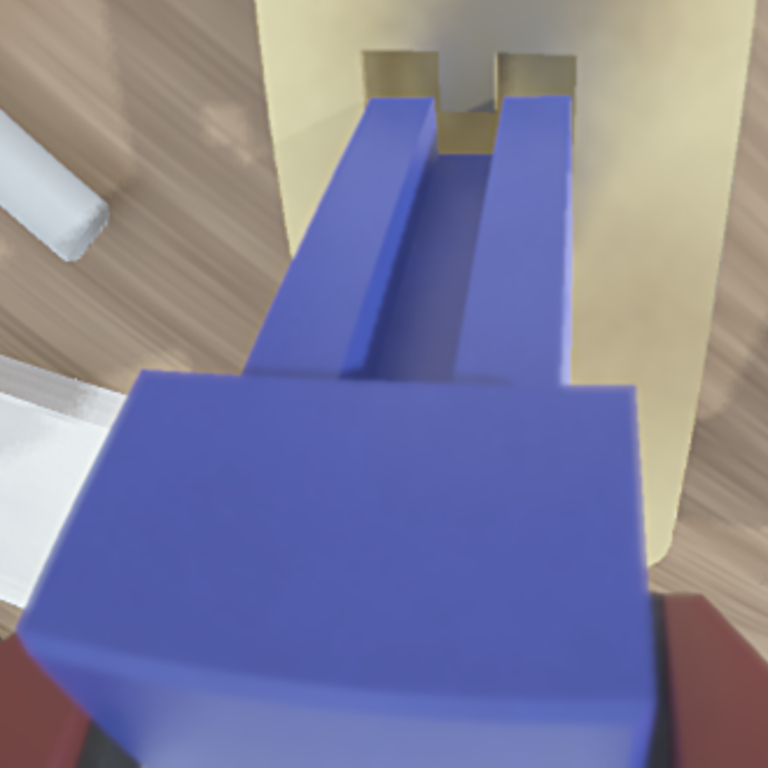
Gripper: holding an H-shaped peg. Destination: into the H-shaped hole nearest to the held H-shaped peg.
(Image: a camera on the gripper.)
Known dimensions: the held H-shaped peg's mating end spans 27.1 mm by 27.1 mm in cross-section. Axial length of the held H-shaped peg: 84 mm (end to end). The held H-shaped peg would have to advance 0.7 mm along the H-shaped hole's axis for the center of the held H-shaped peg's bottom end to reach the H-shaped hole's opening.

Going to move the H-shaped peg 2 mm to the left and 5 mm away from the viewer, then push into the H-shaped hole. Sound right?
No. That move goes the wrong way. Roll the H-shaped peg 2° clockwise, as seen from its back end. Move the H-shaped peg 2 mm to the left and 5 mm toward the viewer. Then slide it straight in.
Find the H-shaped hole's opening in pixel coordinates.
[468, 149]
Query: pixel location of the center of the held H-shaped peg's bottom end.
[475, 183]
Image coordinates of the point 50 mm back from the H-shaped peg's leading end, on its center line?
[421, 456]
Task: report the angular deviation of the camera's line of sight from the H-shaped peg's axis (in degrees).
32°
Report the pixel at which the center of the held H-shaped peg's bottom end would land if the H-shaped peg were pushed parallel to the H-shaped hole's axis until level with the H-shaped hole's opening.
[475, 181]
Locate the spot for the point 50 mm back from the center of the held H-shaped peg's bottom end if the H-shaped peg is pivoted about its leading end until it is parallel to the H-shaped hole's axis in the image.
[414, 447]
